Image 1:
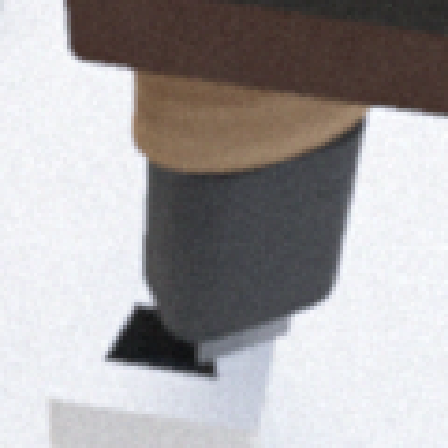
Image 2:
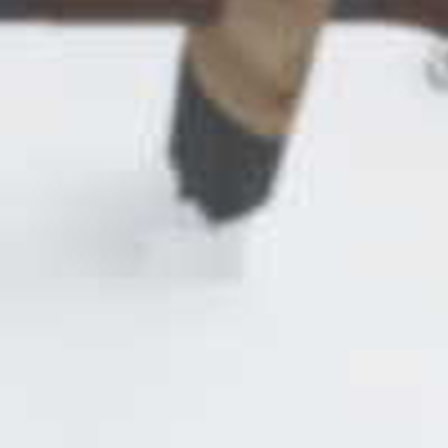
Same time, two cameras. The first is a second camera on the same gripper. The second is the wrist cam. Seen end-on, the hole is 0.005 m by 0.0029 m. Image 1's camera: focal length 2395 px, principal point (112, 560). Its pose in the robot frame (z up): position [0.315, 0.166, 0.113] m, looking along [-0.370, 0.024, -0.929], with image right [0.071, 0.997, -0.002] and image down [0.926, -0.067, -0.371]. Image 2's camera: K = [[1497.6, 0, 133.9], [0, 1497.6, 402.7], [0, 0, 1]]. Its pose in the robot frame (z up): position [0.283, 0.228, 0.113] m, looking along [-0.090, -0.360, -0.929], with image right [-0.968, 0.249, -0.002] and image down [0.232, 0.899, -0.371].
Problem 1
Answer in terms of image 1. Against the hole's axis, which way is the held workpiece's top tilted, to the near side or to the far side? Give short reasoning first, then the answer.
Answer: If it were straight, the held workpiece would be seen about 27° from end-on
It's seen about 31° from end-on
Its top leans 31 - 27 = 4° to the far side, so its tip points to the near side
=> Far side
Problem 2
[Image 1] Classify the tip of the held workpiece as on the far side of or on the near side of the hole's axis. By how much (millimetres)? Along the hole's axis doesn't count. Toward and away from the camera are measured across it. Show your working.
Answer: Image 1: tip at (232, 328), hole at (165, 339)
Image 2: tip at (212, 204), hole at (198, 171)
Let g be the gap along the axis, d the offset away from image 1's camera, and s the offset to the right in image 1
s ≈ 3.1 mm
In image 1 it looks 0.6 mm out along the axis: 0.45 g + 0.89 d - 0.03 s = 0.6
In image 2 it looks 1.2 mm across the axis (right is positive): 0.98 d + 0.18 s = 1.2
Solving: g = 0.2 mm, d = 0.7 mm
=> Far side, 0.7 mm
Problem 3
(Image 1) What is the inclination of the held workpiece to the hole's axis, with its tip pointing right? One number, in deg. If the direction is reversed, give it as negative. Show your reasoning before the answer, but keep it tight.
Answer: Tip at (232, 328)
10 mm back along its center line: (246, 210)
If it were straight, that would be at (243, 221)
The difference has a component of 2.8 px right
At about 23.1 px/mm, that's 2.8 / 23.1 = 0.1 mm
Its top leans asin(0.1 / 10) = 1° that way, so its tip points left
=> -1
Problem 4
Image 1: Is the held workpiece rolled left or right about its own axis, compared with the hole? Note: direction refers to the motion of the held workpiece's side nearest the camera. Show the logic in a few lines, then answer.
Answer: Across its tip, its midline runs from (188, 343) to (277, 313)
Matched to the hole, that would run from (185, 320) to (280, 335)
So it's rolled about 32° right
=> Right
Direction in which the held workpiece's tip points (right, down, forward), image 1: [-0.01, 0.42, 0.91]
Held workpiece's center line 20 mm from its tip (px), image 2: (244, 52)
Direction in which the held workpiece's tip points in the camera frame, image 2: [-0.05, 0.36, 0.93]
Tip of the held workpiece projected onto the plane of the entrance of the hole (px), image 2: (212, 206)
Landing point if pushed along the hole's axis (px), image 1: (232, 330)
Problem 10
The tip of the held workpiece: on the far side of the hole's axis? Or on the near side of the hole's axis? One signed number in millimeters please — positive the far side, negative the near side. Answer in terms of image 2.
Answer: -2.9
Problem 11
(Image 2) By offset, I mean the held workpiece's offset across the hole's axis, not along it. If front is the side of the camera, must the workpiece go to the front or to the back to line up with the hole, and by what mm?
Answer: To the back, 2.9 mm.
